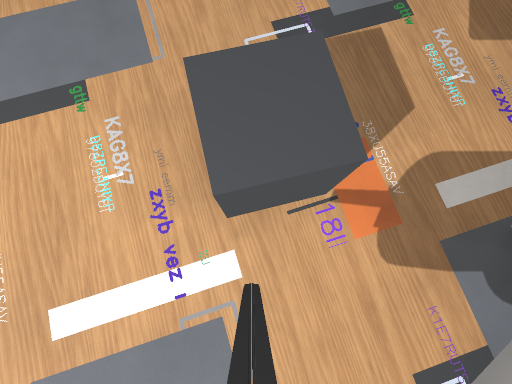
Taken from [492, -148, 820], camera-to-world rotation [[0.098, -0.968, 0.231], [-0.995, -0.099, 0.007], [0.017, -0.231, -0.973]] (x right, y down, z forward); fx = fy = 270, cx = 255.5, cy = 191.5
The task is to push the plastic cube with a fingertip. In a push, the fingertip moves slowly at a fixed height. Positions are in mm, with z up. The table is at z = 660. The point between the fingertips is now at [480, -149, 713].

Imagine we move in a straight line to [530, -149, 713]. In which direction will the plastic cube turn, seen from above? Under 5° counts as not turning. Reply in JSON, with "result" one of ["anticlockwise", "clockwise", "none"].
{"result": "none"}

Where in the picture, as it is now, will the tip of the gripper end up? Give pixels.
[264, 163]

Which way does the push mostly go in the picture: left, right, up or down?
up

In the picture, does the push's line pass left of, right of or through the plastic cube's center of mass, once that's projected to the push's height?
Through it
